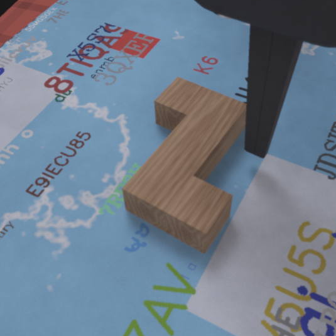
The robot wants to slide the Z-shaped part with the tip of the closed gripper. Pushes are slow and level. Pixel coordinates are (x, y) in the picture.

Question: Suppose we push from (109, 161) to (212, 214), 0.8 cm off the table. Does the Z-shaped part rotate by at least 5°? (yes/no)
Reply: yes
